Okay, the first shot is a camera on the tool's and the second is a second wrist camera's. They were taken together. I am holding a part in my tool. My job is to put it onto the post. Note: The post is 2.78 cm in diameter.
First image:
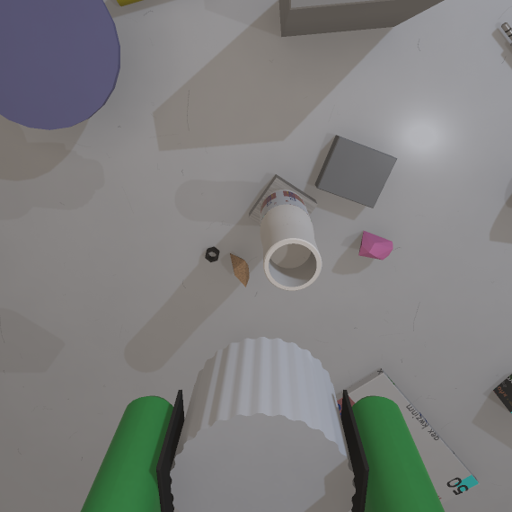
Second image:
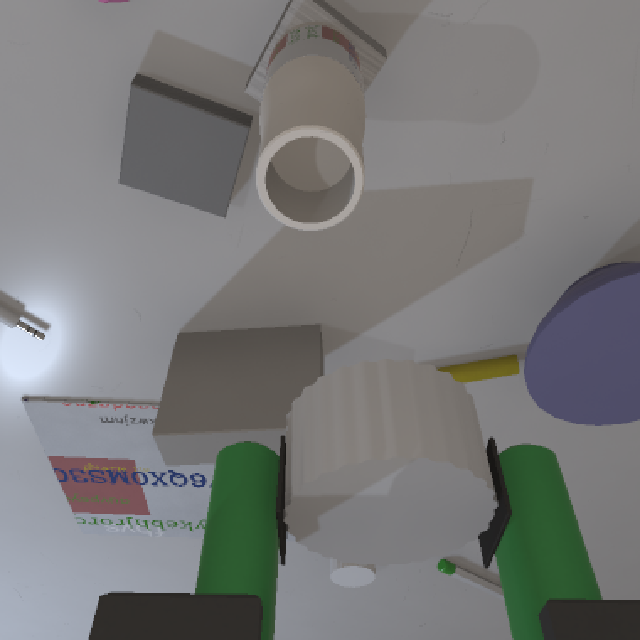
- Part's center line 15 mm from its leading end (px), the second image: (387, 497)
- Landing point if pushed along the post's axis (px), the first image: (263, 251)
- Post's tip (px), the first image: (292, 265)
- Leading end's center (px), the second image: (380, 425)
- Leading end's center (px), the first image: (263, 398)
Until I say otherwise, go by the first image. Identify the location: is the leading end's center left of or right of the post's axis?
Left
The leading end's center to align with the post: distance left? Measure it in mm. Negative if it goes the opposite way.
-13.1
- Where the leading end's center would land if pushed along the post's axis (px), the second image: (363, 210)
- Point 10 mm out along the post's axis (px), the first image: (294, 277)
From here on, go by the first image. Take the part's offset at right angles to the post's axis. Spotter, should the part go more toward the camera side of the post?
No
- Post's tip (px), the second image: (310, 182)
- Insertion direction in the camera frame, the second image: [0.02, -0.75, 0.67]
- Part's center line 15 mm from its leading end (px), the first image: (262, 466)
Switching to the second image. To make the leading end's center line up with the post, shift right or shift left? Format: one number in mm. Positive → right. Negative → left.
-13.5
